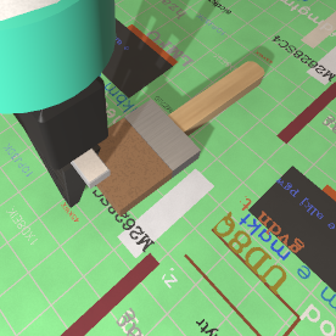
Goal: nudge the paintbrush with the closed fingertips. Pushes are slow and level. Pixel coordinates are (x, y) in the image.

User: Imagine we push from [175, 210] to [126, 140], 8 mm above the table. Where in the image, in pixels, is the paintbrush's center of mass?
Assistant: [166, 133]

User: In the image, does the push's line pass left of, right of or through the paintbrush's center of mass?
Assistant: Left of it

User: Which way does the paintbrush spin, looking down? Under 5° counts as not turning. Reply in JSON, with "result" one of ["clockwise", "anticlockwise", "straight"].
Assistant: {"result": "clockwise"}
